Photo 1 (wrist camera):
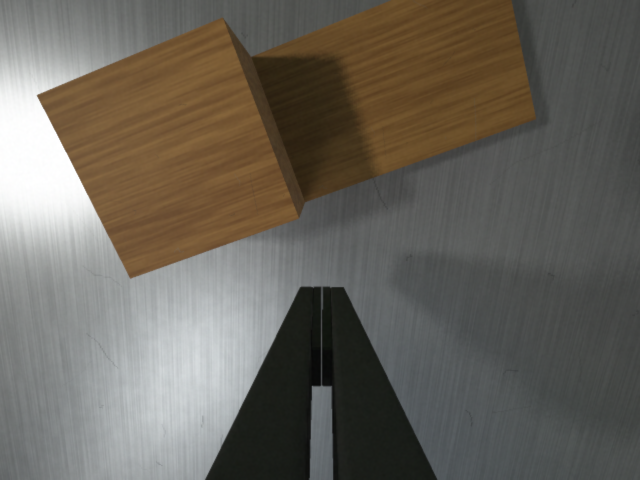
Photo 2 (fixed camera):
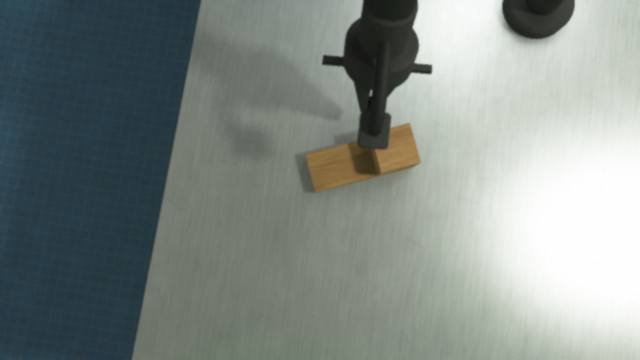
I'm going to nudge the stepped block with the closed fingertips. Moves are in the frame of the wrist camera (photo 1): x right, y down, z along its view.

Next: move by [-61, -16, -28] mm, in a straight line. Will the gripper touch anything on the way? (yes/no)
no

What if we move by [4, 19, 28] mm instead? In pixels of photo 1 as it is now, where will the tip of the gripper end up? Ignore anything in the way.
[333, 340]

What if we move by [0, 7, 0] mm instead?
[321, 325]
